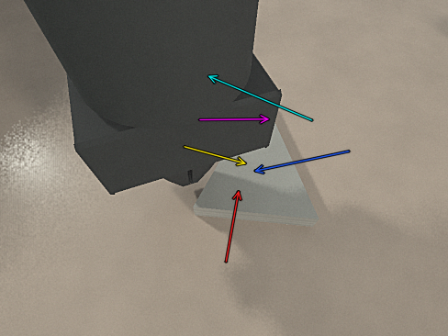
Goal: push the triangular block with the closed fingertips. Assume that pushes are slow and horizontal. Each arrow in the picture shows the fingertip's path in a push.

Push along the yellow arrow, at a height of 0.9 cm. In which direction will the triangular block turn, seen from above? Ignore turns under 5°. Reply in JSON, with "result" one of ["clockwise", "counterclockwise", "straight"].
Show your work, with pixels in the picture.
The push goes from (184, 146) to (244, 163).
In the picture, it goes mostly right.
The center of mass is at (256, 169).
The push's line passes through the center of mass.
Pushing right, through the center of mass, slides it with almost no turn.
Answer: {"result": "straight"}
